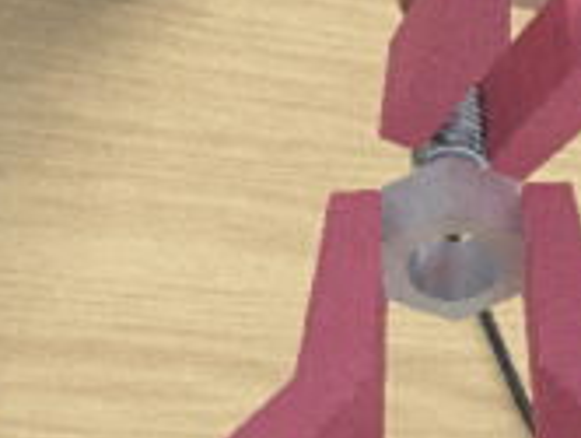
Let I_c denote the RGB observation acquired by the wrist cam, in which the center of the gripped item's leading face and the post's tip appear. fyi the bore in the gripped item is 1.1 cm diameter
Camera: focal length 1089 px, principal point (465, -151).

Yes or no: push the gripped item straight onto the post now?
Yes. It's lined up and straight, so push it straight on.
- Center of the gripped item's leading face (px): (451, 209)
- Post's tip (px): (450, 176)
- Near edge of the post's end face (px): (449, 148)
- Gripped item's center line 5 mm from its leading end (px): (453, 243)
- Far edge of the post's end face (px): (451, 204)
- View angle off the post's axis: 46°
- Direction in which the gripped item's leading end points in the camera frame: [-0.04, -0.49, 0.87]
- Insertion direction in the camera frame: [-0.04, -0.49, 0.87]
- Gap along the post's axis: 5.3 mm
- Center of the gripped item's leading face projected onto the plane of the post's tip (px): (450, 176)
